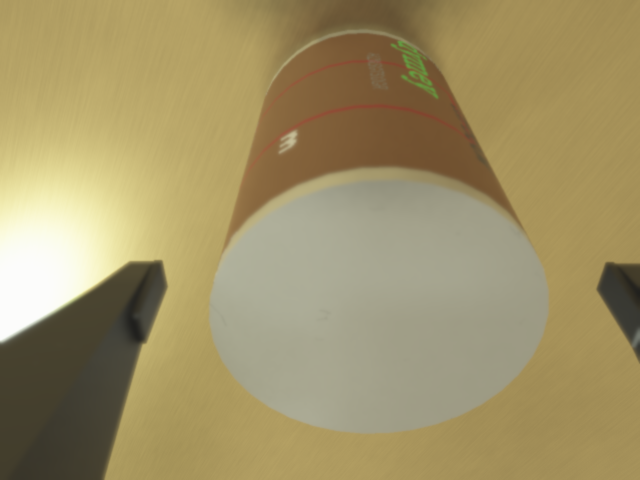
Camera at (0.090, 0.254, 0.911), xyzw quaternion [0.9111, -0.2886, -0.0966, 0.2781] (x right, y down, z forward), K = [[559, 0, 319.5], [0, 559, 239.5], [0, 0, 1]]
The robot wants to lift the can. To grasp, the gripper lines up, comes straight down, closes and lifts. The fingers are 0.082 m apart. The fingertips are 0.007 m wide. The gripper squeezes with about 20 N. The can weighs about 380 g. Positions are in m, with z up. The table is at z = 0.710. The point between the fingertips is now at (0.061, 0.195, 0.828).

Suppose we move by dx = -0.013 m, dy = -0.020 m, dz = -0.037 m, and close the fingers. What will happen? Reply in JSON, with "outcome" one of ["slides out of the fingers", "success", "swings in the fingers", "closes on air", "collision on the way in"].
{"outcome": "success"}

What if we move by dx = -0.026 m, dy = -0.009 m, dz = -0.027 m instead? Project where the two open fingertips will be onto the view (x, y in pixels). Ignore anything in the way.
(143, 278) and (467, 280)

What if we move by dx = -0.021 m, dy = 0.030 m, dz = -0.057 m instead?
(82, 102) and (395, 102)
